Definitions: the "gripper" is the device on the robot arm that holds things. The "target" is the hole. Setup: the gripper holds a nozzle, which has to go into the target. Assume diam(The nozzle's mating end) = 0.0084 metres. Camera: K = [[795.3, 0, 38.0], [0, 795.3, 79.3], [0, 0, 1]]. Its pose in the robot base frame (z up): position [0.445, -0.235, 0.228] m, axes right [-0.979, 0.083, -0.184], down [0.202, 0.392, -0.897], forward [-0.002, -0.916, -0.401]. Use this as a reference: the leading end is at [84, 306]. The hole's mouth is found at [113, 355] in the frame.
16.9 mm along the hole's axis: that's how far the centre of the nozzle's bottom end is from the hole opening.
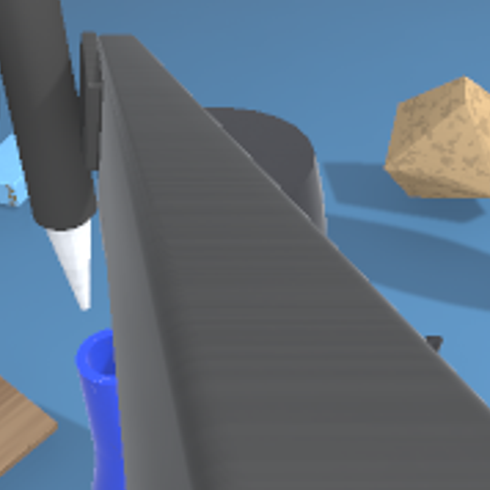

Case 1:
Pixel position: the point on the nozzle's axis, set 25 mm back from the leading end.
[61, 189]

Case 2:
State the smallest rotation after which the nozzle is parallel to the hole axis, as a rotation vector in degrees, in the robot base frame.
[0, 0, 0]

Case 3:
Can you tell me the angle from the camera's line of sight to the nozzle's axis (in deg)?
50

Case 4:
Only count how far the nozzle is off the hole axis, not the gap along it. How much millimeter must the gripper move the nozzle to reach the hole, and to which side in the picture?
3.5 mm to the right

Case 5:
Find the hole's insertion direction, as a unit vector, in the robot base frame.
[0.00, 0.00, -1.00]

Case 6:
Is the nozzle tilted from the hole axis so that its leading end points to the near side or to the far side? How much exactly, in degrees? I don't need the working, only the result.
0°

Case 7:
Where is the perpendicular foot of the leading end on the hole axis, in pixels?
[100, 286]

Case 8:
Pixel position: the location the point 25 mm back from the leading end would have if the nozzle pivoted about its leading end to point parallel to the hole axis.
[61, 189]

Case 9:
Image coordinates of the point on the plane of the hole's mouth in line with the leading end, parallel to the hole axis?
[99, 376]

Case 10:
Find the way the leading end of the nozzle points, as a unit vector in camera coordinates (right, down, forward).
[0.18, 0.90, 0.40]

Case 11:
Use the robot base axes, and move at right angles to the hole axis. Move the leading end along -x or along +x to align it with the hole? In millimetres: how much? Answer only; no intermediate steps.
3.6 mm -x

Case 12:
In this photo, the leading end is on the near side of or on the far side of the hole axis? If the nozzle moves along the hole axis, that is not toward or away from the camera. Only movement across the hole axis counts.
Near side

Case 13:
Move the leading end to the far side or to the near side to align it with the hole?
Far side

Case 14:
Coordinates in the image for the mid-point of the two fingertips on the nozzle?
[38, 72]

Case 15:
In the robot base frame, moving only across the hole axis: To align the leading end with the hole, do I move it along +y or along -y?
-y
